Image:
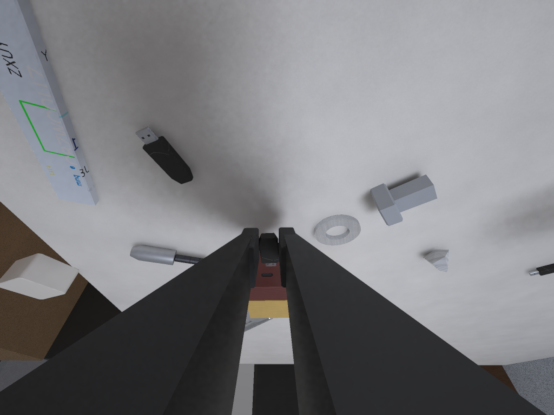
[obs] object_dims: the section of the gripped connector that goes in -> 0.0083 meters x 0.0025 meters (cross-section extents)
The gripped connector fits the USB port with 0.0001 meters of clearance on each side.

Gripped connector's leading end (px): [270, 264]
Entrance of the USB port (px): [267, 274]
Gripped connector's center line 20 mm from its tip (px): [269, 249]
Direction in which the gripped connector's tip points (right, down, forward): [0.03, 0.68, 0.73]
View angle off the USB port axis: 26 deg
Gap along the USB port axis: 1.0 cm
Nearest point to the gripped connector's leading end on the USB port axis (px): [266, 268]
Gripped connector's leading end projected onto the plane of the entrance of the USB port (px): [270, 271]
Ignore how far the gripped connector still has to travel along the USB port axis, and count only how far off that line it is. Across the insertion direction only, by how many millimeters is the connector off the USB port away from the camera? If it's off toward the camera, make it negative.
+2 mm
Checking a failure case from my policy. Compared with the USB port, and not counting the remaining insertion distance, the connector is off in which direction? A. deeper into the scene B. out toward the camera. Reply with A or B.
A
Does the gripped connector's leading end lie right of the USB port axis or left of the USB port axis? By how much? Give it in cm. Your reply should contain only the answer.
0.3 cm right
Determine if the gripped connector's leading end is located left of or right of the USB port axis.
Right
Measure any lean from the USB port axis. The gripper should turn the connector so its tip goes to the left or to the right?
So the tip goes to the left.
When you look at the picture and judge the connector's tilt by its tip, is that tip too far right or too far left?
The tip is too far right.
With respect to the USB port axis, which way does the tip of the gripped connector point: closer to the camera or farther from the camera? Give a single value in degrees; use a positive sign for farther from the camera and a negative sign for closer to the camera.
-1
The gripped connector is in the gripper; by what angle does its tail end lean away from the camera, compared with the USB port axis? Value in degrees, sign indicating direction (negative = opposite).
1
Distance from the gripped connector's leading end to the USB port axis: 0.4 cm
